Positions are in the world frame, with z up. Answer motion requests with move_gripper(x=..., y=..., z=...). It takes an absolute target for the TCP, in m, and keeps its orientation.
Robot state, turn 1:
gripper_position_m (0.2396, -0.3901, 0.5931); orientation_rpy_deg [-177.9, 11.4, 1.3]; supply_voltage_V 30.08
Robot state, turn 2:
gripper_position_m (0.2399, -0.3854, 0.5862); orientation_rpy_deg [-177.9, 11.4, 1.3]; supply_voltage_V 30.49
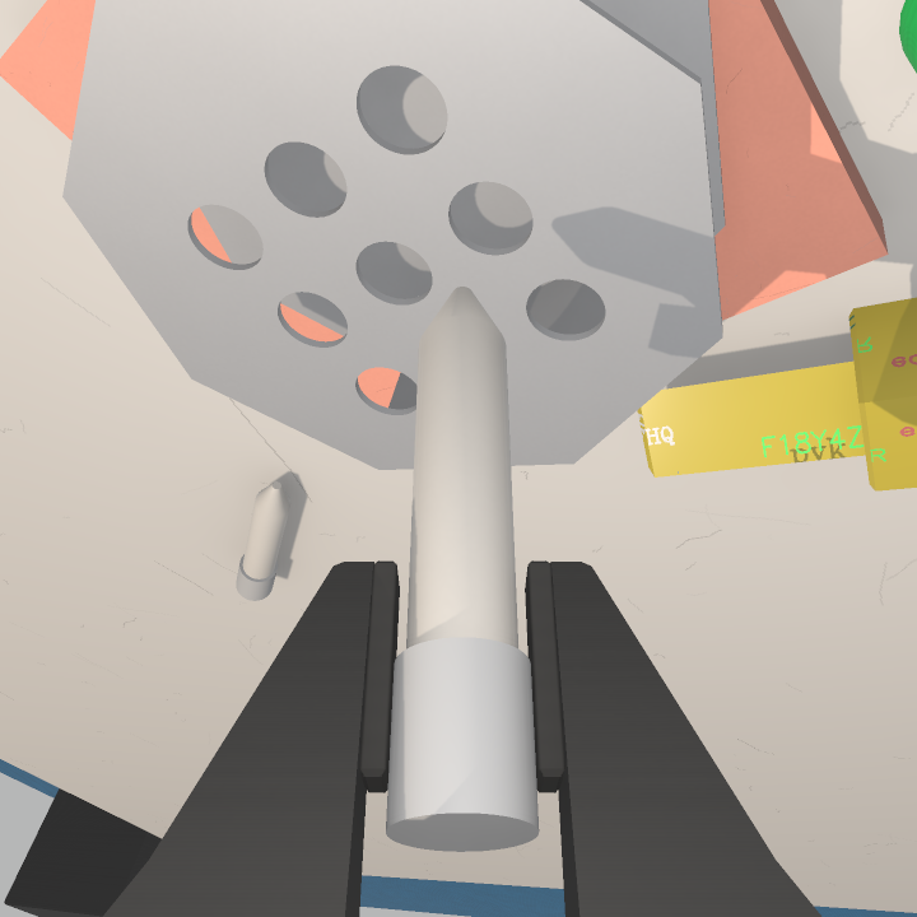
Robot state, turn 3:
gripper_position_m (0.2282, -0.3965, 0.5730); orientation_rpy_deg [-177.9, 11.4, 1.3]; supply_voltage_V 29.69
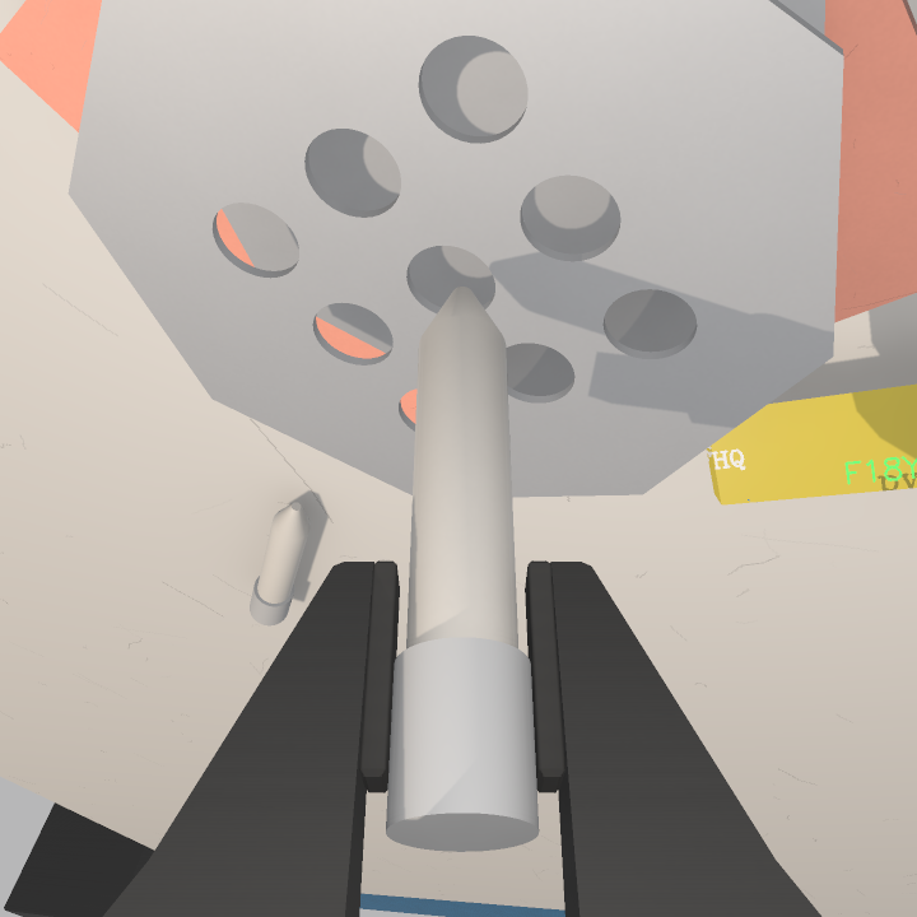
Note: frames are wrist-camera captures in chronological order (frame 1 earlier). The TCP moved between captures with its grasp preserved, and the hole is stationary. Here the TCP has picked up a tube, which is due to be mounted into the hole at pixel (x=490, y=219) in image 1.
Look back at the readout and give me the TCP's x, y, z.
(0.2282, -0.3965, 0.5730)

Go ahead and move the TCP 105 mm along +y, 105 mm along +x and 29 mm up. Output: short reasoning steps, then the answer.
Now at (0.2282, -0.3965, 0.5730)
Move by (0.1050, 0.1050, 0.0290)
x: 0.2282 + 0.1050 = 0.3332
y: -0.3965 + 0.1050 = -0.2915
z: 0.5730 + 0.0290 = 0.6020
Answer: move_gripper(x=0.3332, y=-0.2915, z=0.6020)
